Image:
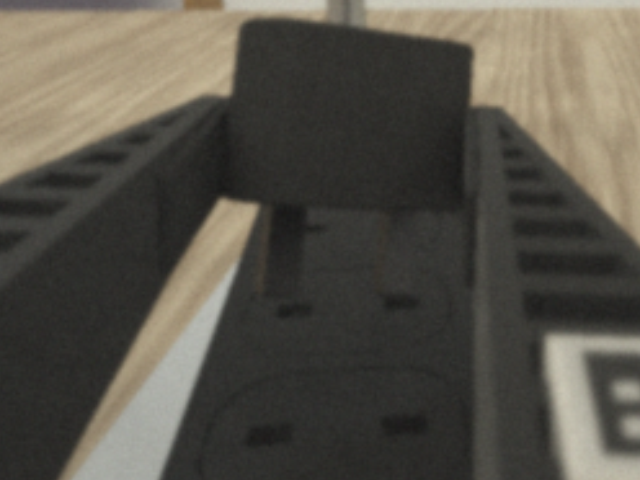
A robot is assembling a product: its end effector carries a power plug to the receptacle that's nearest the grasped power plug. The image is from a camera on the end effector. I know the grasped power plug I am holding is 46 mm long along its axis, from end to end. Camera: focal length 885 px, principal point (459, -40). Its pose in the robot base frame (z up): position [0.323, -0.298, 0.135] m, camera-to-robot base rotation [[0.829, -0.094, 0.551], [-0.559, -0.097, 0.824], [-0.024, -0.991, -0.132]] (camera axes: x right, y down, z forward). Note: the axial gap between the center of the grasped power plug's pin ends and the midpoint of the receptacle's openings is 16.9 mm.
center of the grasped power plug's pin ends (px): (336, 295)
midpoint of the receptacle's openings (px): (337, 429)
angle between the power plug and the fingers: 112 deg
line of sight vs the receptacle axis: 55 deg
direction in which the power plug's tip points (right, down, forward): [-0.07, 0.97, -0.22]
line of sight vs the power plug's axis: 81 deg
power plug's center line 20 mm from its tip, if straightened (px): (331, 186)
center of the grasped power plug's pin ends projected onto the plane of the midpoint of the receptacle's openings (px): (340, 384)

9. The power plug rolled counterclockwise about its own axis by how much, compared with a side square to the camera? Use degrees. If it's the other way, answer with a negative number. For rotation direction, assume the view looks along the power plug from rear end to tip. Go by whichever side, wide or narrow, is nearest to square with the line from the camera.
+23

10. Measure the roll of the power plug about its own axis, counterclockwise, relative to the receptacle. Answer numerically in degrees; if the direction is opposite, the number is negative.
+25

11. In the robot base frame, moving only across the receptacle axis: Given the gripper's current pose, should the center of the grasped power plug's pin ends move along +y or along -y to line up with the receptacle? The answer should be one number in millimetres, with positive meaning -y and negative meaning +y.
+11

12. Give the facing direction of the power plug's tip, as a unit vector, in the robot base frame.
[-0.27, -0.23, -0.93]

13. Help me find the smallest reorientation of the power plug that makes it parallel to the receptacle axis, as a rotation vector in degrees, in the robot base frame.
[14, -16, 0]

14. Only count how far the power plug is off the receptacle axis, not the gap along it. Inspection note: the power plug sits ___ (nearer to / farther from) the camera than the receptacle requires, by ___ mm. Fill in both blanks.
Farther from, 12 mm

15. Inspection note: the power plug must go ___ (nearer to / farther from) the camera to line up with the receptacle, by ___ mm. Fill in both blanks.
Nearer to, 12 mm

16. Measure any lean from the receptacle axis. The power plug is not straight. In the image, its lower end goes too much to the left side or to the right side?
left

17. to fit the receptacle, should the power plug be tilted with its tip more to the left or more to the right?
right

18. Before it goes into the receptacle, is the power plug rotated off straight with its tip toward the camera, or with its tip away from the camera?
It's rotated with its tip toward the camera.

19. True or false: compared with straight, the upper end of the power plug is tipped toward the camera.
False

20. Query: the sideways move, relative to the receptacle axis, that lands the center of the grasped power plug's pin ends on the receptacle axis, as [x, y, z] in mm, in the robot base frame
[-5.9, -10.8, 0.0]

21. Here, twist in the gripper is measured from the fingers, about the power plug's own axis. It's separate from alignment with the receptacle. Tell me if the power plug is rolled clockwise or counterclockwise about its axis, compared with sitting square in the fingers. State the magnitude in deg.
30 deg counterclockwise
